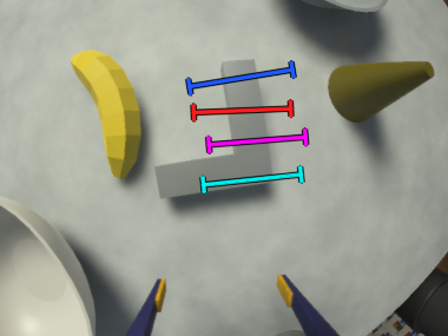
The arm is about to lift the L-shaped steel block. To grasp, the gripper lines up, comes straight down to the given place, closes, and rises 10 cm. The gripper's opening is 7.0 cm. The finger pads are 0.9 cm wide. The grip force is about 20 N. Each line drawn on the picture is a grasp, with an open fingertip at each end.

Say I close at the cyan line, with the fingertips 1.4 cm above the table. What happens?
A finger hits the L-shaped steel block on the way in.
